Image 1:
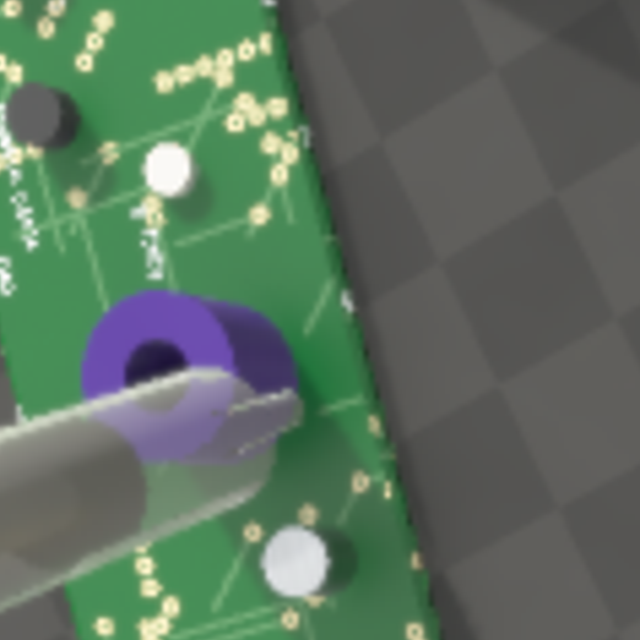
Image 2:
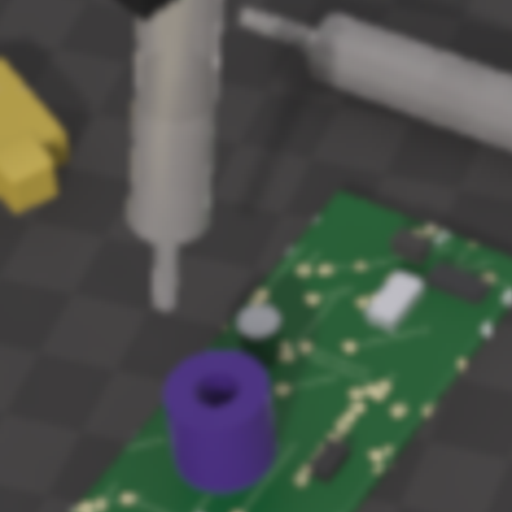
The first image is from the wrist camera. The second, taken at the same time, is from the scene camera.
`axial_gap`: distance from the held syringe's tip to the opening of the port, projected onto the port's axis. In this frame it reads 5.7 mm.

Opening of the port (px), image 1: (157, 376)
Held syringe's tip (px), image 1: (287, 409)
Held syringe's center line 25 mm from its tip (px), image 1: (176, 451)
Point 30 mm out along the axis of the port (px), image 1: (10, 358)
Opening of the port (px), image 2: (216, 389)
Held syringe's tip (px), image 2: (164, 302)
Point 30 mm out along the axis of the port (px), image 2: (197, 266)
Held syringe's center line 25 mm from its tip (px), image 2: (170, 186)
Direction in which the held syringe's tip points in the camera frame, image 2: [-0.12, 0.82, 0.56]
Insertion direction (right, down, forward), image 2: [0.02, 0.75, 0.66]
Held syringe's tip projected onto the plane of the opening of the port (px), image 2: (167, 325)
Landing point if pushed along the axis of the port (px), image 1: (310, 411)
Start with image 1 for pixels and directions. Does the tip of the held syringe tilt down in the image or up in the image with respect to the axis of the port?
Up
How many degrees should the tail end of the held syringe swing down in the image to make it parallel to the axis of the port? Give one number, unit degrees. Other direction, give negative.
-11
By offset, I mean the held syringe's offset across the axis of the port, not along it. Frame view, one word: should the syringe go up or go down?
up
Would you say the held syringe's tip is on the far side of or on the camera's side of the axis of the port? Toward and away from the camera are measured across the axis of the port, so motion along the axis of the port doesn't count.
Camera's side
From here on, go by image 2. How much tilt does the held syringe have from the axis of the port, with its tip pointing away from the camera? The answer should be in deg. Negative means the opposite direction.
-6
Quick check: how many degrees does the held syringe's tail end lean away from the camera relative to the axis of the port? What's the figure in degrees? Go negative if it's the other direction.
6
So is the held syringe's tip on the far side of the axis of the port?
Yes
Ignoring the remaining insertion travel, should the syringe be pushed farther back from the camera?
No.
